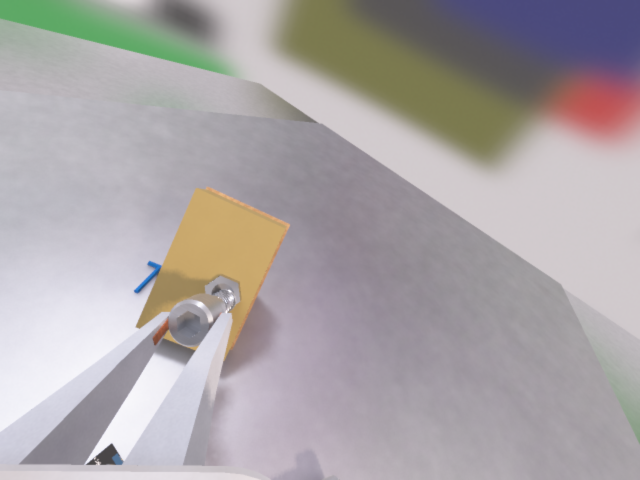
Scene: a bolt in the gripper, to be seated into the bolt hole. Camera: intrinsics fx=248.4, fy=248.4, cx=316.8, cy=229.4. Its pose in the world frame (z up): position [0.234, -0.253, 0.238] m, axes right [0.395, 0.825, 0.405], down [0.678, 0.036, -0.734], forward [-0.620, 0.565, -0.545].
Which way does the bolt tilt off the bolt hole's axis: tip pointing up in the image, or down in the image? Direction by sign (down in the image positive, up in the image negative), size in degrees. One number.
5
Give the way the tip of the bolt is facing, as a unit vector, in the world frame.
[-0.59, 0.62, -0.52]
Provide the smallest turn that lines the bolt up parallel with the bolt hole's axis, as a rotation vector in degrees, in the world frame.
[-3, 4, 8]
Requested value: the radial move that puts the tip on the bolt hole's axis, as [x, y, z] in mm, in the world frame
[-1.1, -6.8, -5.1]
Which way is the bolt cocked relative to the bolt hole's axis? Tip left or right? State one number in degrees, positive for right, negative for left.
8
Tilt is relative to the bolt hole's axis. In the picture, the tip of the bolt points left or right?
right
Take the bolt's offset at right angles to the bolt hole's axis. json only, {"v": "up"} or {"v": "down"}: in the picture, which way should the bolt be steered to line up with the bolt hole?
{"v": "down"}
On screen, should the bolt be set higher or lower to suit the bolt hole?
lower
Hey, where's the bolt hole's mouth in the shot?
[222, 294]
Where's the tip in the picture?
[225, 300]
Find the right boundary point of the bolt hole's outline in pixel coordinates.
[233, 293]
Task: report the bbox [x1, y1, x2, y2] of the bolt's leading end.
[215, 289, 235, 310]
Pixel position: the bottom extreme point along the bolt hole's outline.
[223, 304]
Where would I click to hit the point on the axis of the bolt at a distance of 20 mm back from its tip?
[211, 309]
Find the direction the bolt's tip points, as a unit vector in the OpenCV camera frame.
[0.07, 0.00, 1.00]
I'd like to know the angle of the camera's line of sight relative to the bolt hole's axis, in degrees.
25
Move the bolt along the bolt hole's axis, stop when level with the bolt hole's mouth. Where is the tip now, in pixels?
[233, 290]
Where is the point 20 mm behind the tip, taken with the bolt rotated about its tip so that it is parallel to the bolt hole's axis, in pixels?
[216, 312]
